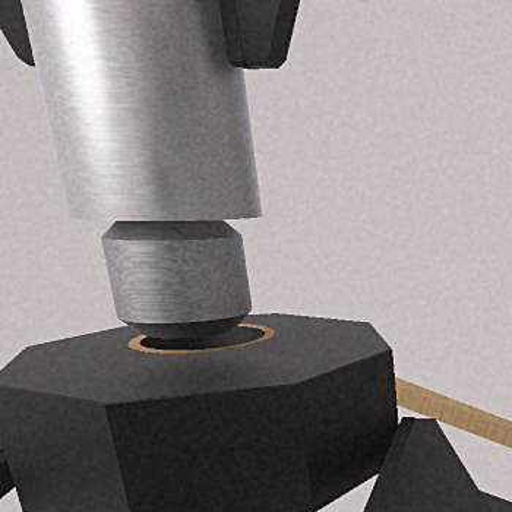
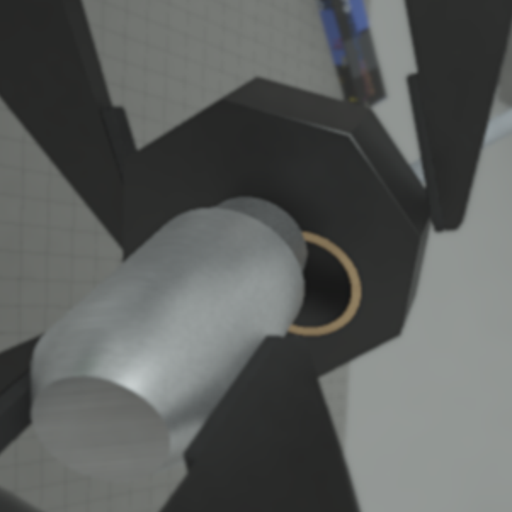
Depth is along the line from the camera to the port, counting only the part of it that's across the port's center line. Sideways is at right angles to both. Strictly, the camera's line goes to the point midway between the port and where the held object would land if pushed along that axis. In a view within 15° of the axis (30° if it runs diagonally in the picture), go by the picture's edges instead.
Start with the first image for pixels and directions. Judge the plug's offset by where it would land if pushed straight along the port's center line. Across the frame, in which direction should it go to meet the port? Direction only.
right

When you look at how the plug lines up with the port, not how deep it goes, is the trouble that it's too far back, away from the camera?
No
